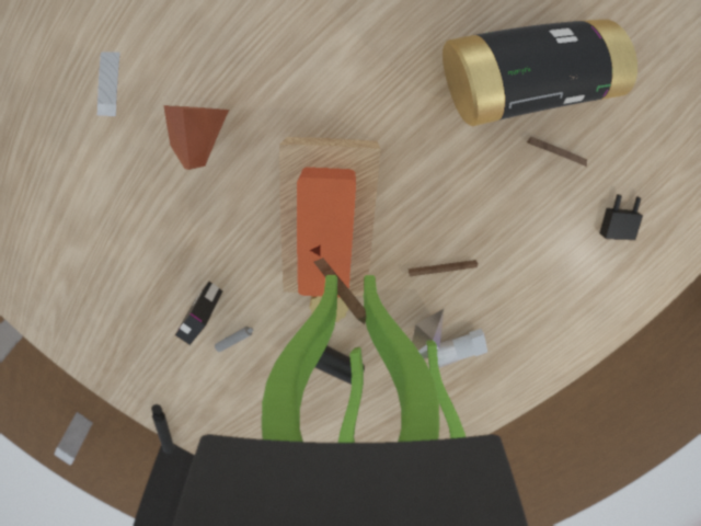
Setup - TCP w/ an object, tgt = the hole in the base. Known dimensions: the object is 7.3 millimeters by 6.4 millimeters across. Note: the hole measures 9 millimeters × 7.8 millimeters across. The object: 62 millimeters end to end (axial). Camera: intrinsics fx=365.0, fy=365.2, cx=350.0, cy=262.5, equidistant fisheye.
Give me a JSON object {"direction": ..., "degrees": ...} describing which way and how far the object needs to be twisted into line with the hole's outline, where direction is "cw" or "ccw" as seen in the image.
{"direction": "ccw", "degrees": 17}
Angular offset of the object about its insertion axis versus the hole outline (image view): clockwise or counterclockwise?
clockwise
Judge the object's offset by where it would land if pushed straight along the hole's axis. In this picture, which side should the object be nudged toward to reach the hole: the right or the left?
It should be nudged toward the left.
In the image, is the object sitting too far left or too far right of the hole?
Right
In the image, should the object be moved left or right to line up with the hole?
Left
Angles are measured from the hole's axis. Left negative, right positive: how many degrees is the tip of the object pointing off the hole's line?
-26°
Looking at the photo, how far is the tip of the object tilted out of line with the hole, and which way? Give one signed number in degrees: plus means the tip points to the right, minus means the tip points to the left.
-26°
